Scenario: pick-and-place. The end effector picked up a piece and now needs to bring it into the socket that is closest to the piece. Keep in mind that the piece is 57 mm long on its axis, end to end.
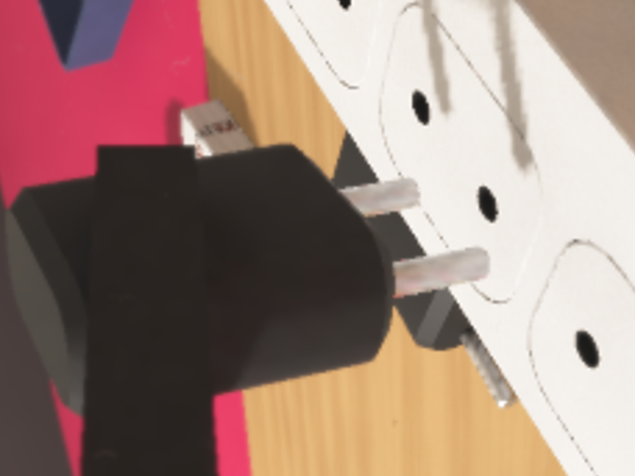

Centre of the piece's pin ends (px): (447, 225)
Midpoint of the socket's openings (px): (453, 154)
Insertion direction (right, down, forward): [0.93, -0.30, 0.21]
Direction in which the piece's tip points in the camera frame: [0.95, -0.19, 0.25]
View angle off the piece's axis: 62°
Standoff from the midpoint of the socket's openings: 7 mm
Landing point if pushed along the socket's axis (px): (494, 210)
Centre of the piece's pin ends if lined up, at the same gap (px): (407, 168)
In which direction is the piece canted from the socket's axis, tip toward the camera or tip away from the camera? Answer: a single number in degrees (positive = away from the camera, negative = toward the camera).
2
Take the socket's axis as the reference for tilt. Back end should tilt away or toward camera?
away
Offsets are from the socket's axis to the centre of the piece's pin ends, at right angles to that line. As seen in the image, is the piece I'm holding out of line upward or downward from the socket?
downward
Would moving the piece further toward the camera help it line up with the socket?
No
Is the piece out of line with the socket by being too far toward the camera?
Yes
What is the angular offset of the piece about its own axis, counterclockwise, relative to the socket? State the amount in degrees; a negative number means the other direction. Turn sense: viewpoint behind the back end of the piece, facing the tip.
20
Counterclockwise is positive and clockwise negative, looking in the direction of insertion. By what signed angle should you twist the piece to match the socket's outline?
-20°
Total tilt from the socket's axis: 7°
